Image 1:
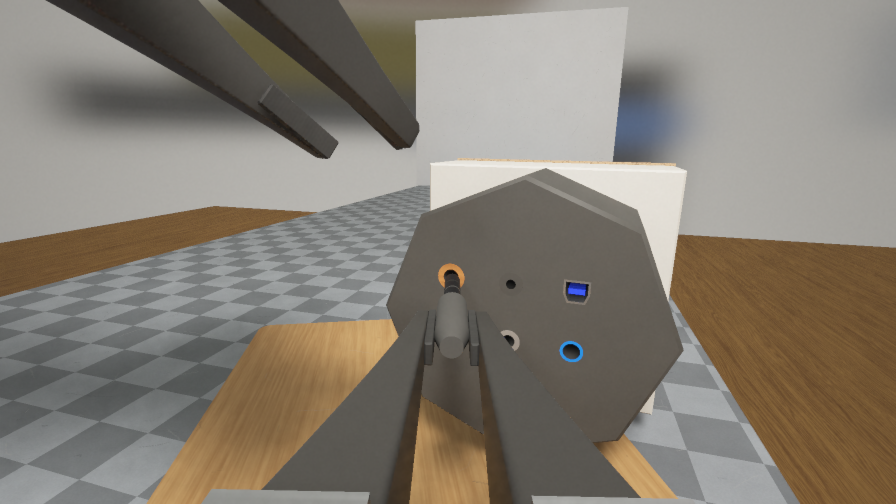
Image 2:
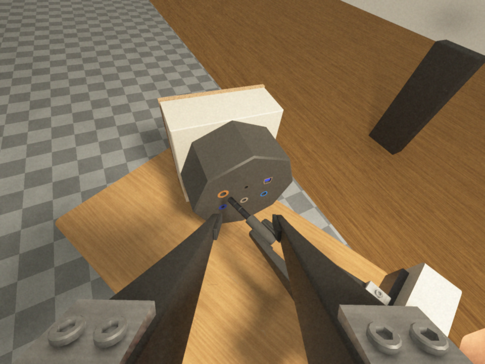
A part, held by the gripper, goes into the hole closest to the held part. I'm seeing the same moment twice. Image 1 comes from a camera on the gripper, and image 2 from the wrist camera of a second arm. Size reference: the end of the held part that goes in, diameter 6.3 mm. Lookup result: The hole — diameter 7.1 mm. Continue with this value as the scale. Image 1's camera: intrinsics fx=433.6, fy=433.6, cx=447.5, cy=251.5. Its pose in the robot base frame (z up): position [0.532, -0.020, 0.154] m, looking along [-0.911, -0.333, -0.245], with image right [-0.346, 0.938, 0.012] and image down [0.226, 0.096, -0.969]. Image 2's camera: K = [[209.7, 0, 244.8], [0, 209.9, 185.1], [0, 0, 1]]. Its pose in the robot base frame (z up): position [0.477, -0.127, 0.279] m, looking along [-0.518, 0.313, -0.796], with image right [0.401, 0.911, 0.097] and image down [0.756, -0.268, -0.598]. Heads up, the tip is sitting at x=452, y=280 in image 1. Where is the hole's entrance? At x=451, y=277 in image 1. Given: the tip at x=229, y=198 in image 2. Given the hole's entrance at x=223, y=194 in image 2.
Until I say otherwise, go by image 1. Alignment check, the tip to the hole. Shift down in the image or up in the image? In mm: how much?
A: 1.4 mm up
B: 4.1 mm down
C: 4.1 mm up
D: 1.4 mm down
D

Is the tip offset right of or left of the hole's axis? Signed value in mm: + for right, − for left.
3.6

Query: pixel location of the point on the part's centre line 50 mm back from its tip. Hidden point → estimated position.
x=451, y=329

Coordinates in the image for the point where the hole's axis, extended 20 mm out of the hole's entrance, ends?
x=434, y=291

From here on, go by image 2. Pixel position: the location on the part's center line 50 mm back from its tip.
x=264, y=233

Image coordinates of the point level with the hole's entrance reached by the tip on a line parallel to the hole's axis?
x=226, y=192

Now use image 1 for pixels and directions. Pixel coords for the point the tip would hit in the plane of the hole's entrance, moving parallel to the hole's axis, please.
x=458, y=274

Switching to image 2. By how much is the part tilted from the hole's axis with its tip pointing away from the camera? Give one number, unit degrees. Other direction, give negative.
-5

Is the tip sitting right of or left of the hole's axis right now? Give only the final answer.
right

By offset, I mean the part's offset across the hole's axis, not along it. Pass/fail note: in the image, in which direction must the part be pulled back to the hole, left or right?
Left
